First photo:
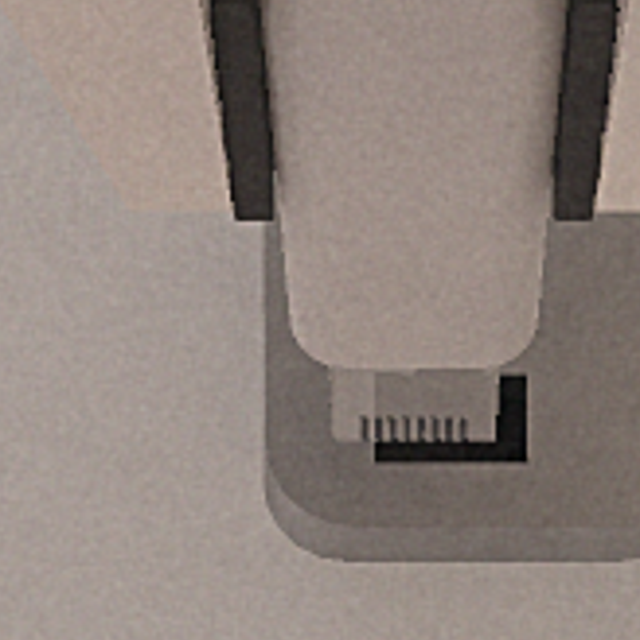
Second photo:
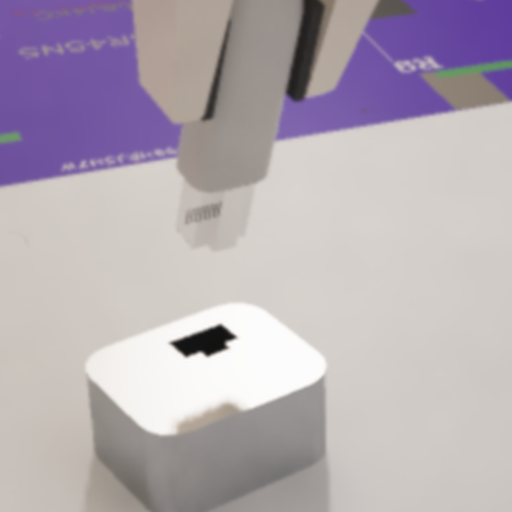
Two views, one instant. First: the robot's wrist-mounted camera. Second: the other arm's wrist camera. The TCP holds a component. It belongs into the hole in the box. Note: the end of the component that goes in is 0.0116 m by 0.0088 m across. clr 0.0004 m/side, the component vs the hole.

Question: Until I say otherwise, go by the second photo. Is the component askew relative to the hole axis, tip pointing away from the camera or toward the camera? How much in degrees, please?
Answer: Away, 12°
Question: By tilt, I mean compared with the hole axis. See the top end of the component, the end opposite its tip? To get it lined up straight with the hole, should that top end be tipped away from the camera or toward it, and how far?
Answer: Away from the camera, 12 degrees.
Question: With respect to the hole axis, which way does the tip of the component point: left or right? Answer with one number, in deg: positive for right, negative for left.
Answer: -11
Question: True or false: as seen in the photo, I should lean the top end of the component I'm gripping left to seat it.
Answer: True
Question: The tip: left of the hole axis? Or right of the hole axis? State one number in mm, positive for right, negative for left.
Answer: 2.4
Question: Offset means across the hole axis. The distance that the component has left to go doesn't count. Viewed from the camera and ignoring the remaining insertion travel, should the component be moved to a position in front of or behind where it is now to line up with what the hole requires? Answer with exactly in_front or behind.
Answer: in_front
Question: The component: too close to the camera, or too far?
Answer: Too far
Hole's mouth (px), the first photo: (451, 418)
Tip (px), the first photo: (413, 401)
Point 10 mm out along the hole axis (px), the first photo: (462, 391)
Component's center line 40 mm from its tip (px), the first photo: (413, 77)
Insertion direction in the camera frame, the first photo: [-0.07, 0.09, 0.99]
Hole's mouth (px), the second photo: (203, 340)
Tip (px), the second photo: (210, 232)
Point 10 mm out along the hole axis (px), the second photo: (201, 296)
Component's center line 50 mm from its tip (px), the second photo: (252, 10)
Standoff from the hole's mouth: 20.9 mm
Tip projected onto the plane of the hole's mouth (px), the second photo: (215, 326)
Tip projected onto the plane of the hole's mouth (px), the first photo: (396, 455)
